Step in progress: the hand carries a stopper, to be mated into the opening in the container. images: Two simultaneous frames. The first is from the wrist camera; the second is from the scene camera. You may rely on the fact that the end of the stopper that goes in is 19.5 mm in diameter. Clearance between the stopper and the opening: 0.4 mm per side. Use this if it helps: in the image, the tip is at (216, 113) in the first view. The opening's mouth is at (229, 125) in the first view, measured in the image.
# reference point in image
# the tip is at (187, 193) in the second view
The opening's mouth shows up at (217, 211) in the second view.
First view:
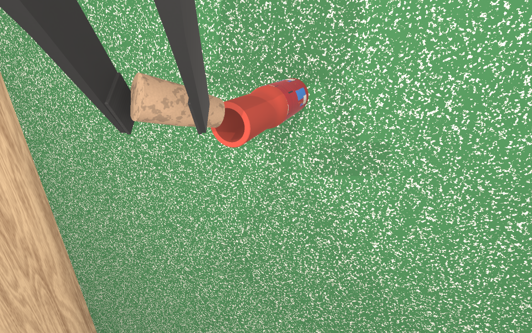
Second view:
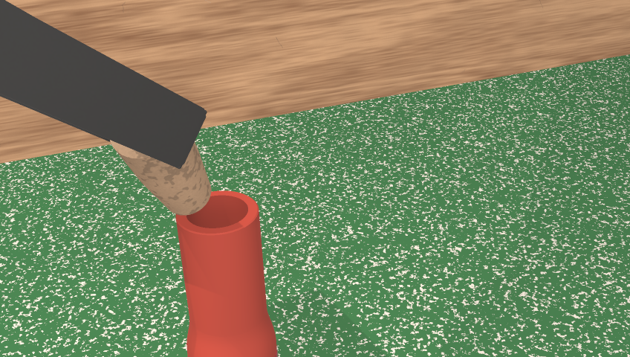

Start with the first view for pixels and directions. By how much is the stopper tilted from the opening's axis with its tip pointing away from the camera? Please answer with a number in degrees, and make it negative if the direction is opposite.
-18
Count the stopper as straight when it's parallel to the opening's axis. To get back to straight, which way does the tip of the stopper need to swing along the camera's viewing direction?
Away from the camera
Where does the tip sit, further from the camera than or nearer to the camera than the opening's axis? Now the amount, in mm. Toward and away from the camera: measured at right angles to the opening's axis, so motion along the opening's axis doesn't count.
nearer, 2.6 mm
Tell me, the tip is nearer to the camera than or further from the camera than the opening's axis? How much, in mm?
nearer, 2.6 mm
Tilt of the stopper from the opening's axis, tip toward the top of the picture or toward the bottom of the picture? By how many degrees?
down, 27°
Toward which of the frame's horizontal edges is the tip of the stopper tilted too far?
Toward the bottom edge
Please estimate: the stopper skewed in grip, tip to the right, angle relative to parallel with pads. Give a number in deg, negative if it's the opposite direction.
48
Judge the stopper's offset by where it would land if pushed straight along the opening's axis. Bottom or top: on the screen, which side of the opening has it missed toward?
top
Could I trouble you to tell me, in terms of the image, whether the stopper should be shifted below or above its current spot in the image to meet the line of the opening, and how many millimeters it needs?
Below, 8.9 mm
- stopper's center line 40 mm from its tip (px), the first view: (136, 97)
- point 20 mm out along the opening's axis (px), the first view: (209, 134)
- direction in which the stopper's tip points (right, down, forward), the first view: [0.73, 0.03, 0.68]
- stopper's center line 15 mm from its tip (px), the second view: (172, 170)
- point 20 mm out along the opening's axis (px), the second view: (211, 157)
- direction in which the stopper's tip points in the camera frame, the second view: [0.16, 0.48, 0.87]
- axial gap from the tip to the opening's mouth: 9.8 mm
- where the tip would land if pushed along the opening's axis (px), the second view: (190, 219)
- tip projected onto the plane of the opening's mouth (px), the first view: (226, 109)
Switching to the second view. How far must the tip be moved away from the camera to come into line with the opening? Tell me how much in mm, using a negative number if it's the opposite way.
2.9
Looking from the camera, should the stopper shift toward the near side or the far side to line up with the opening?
Far side
